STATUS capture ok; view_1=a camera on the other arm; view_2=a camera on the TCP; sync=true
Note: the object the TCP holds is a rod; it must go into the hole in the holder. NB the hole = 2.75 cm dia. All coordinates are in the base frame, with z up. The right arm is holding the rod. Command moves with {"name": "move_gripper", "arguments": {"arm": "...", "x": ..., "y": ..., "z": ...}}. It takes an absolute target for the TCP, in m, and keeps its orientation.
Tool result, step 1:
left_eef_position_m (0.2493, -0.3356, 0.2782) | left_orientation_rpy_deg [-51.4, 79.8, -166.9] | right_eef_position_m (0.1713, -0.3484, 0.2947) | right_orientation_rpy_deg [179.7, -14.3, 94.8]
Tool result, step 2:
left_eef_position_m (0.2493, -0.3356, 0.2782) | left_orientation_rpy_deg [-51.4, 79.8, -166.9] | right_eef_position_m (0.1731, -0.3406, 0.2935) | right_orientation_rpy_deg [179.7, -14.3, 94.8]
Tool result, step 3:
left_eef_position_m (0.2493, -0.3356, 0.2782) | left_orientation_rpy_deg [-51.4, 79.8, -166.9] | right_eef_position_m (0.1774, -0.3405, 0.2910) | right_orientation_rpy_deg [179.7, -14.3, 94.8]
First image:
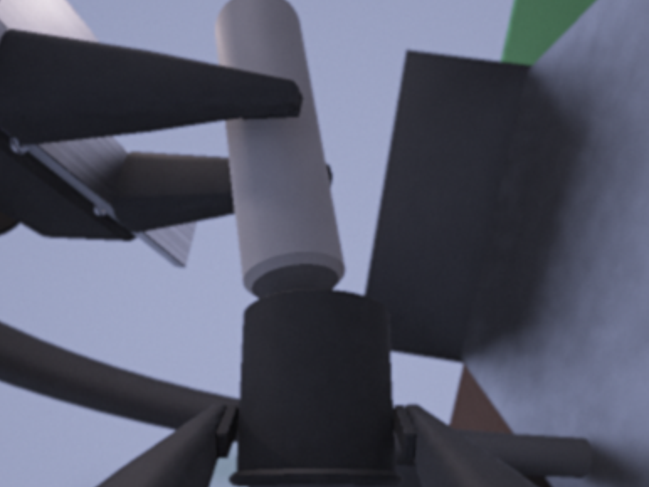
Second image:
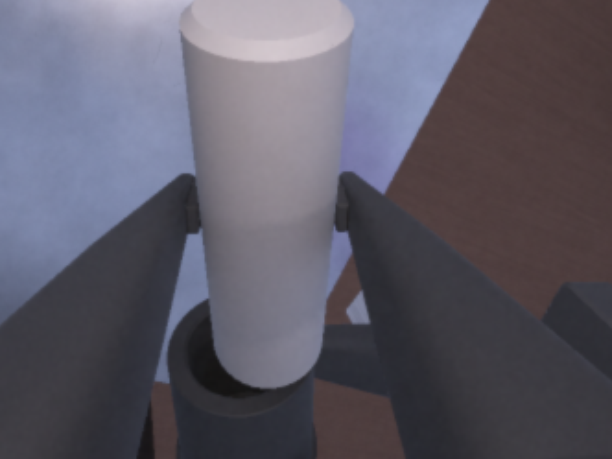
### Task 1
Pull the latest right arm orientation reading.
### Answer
[179.7, -14.3, 94.8]
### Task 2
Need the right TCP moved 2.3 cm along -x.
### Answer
{"name": "move_gripper", "arguments": {"arm": "right", "x": 0.1544, "y": -0.3405, "z": 0.2910}}
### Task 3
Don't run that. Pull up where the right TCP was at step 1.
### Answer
(0.1713, -0.3484, 0.2947)
